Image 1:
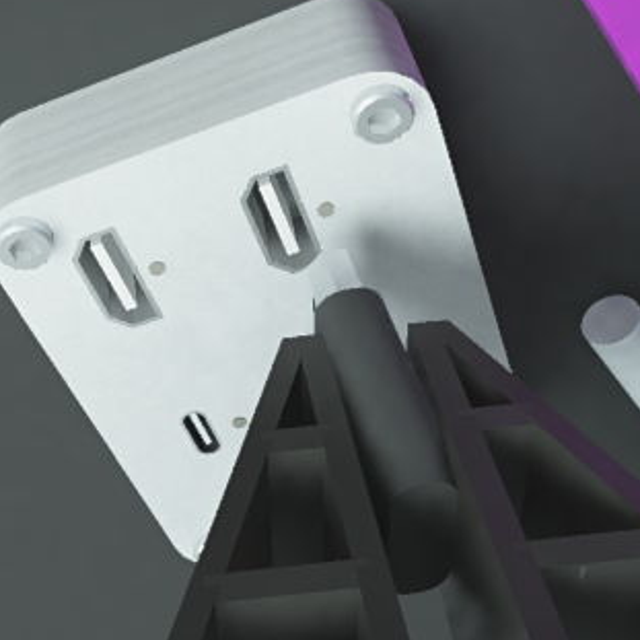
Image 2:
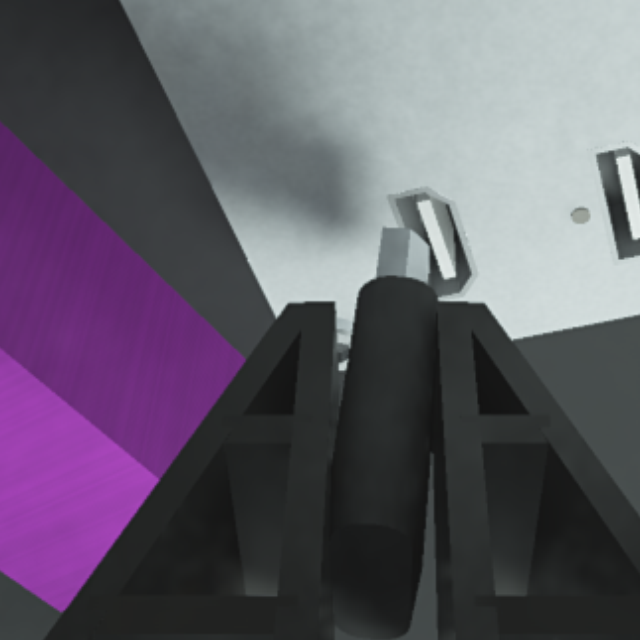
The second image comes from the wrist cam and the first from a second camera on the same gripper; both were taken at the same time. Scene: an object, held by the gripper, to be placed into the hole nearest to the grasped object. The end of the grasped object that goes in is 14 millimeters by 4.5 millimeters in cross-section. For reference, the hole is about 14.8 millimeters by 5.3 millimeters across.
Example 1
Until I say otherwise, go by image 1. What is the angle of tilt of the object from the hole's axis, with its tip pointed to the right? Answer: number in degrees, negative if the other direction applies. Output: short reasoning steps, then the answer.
Tip at [324, 298]
30 mm back along its center line: [406, 504]
If it were straight, that would be at [380, 512]
The difference has a component of 27.2 px to the right
At about 10.73 px/mm, that's 27.2 / 10.73 = 2.5 mm
Its rear end leans asin(2.5 / 30) = 5° that way, so its tip points to the left
Answer: -5
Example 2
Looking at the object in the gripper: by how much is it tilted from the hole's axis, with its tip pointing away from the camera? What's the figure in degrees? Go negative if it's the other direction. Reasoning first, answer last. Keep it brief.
Tip at [324, 298]
30 mm back along its center line: [406, 504]
If it were straight, that would be at [380, 512]
The difference has a component of 1.7 px nearer to the camera
At about 6.33 px/mm, that's 1.7 / 6.33 = 0.3 mm
Its rear end leans asin(0.3 / 30) = 1° that way, so its tip points further from the camera
Answer: 1
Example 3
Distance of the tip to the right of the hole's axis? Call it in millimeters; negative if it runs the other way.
2.8
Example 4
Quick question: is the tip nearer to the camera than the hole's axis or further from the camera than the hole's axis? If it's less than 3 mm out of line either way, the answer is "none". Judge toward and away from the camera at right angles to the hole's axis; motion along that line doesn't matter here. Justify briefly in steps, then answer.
Image 1: tip at [324, 298], hole at [280, 224]
Image 2: tip at [405, 279], hole at [437, 245]
Let g be the gap along the axis, d the offset away from image 1's camera, and s the offset to the right in image 1
s ≈ 2.8 mm
In image 1 it looks 9.2 mm out along the axis: 0.65 g + 0.76 d - 0.01 s = 9.2
In image 2 it looks 3.3 mm out along the axis: 0.66 g - 0.75 d + 0.09 s = 3.3
Solving: g = 9.3 mm, d = 4.2 mm
Answer: Further
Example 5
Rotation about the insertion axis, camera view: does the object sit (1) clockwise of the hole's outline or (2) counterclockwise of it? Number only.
1
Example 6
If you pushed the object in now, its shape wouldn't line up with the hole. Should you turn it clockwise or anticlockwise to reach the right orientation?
Turn it anticlockwise.
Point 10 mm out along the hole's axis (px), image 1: [294, 281]
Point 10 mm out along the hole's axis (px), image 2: [439, 310]
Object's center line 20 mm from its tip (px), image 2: [387, 439]
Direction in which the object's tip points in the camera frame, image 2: [0.09, -0.67, 0.74]
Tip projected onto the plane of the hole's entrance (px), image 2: [405, 219]
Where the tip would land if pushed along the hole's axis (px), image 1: [310, 244]
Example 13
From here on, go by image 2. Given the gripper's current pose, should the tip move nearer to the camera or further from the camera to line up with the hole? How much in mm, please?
3.7 mm further
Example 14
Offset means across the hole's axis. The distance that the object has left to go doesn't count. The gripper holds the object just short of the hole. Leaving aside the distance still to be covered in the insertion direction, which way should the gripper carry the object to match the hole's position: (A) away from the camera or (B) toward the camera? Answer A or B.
A
